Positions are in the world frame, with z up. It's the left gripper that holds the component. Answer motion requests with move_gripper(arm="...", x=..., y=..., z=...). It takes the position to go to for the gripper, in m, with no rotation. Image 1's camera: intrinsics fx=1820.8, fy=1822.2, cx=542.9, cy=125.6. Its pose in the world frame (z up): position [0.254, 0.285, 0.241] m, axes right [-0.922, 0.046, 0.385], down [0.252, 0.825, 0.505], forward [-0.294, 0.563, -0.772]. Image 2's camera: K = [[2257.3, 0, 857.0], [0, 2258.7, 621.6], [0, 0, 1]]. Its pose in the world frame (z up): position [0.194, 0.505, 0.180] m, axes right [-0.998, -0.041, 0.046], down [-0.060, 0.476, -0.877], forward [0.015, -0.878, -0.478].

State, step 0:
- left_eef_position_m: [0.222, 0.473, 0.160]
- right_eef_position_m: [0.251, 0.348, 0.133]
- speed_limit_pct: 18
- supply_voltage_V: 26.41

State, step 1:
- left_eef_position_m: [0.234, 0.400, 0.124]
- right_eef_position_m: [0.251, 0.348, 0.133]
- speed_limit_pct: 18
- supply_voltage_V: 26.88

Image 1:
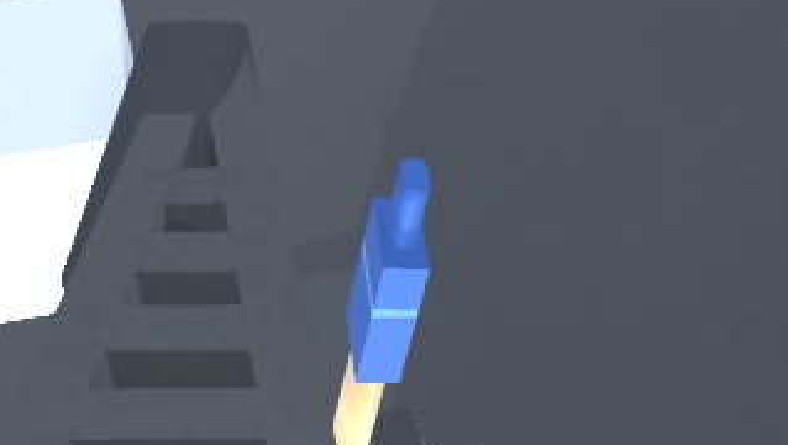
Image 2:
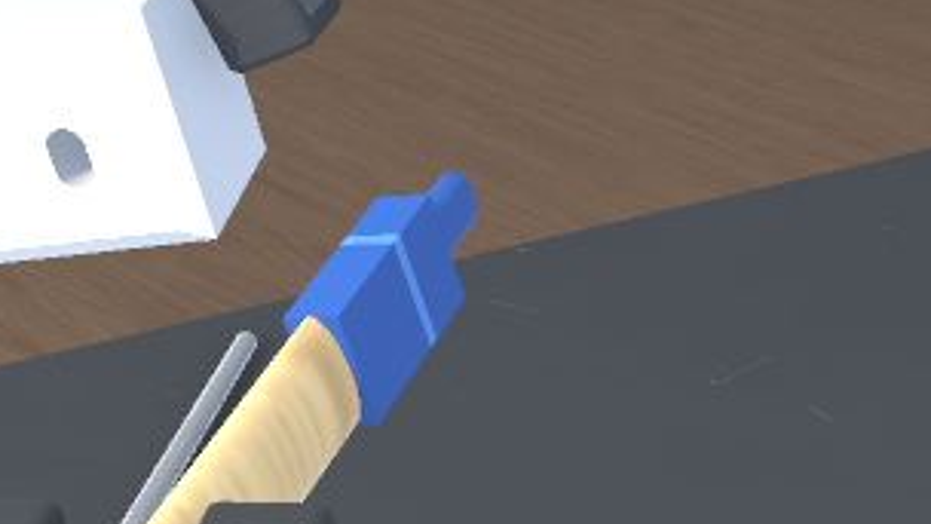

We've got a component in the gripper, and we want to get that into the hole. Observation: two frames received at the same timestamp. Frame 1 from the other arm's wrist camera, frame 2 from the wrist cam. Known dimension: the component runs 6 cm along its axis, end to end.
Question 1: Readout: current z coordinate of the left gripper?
0.124
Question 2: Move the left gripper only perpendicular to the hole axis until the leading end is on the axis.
move_gripper(arm="left", x=0.260, y=0.400, z=0.124)
